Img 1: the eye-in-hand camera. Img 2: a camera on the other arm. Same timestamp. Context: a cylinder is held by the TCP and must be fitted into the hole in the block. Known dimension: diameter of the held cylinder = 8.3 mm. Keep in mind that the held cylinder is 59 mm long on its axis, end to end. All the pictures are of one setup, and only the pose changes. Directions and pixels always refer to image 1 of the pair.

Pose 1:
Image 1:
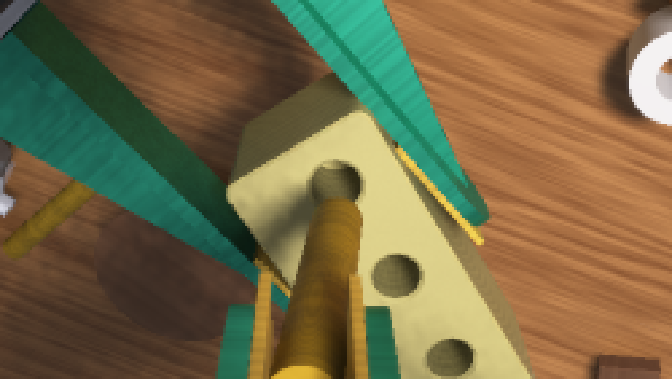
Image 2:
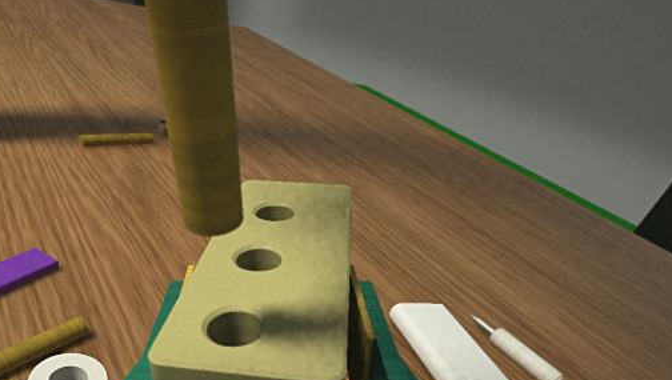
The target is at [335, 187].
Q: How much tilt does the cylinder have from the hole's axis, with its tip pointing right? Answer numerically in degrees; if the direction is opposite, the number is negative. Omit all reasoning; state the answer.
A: 4

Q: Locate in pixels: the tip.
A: [337, 221]

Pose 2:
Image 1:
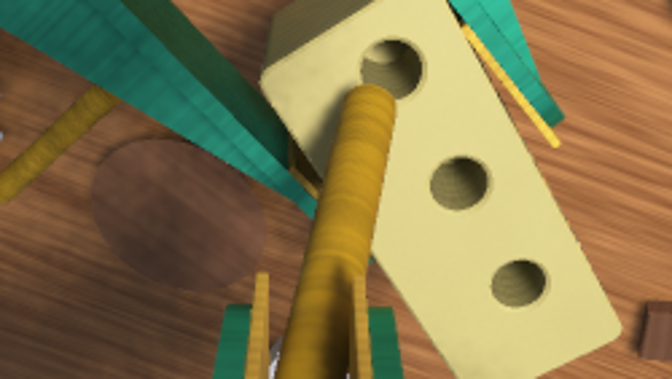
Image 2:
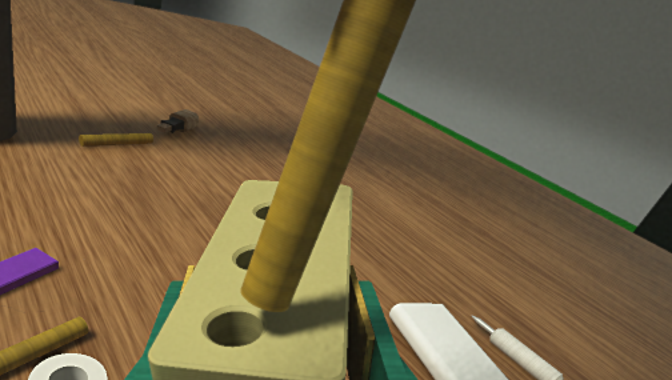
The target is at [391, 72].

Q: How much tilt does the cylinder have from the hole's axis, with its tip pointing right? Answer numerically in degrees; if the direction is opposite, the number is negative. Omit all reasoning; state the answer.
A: 13

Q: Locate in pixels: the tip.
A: [369, 107]

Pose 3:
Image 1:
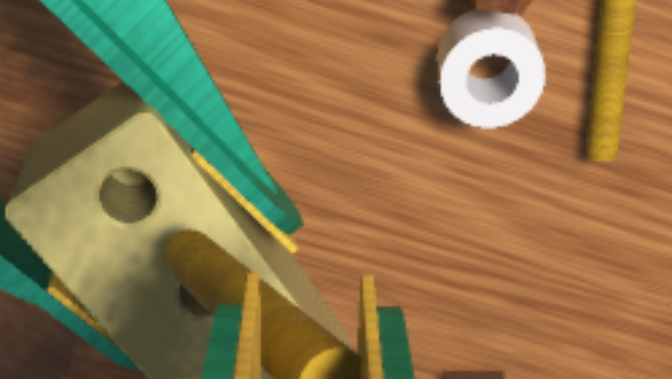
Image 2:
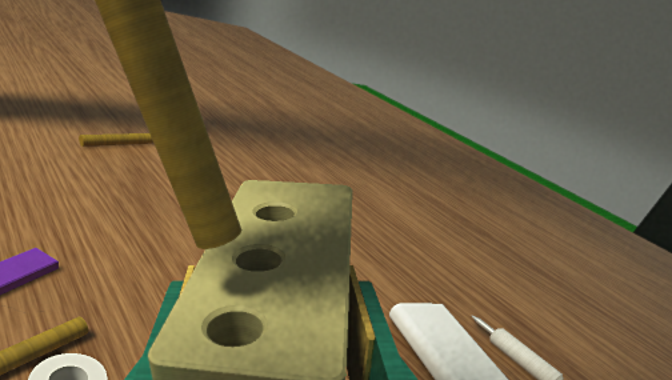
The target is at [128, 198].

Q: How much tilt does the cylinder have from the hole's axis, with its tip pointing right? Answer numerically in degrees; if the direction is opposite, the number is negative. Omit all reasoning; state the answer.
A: -14

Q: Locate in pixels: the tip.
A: [188, 254]

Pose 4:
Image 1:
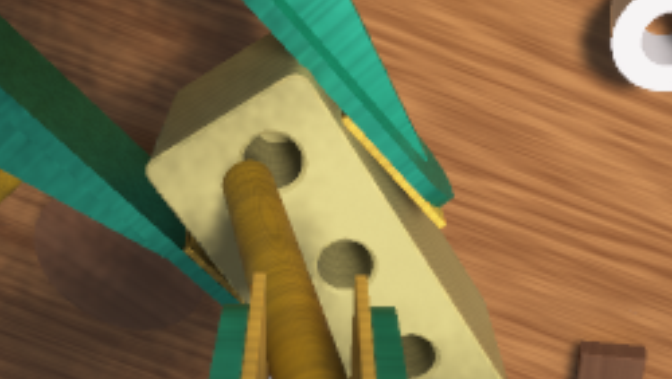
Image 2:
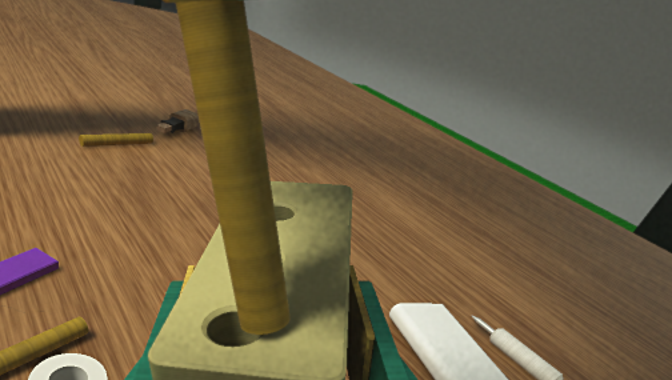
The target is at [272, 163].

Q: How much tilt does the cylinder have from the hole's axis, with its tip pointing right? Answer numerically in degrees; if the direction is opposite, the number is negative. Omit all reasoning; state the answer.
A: -11

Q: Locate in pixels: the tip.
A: [248, 184]
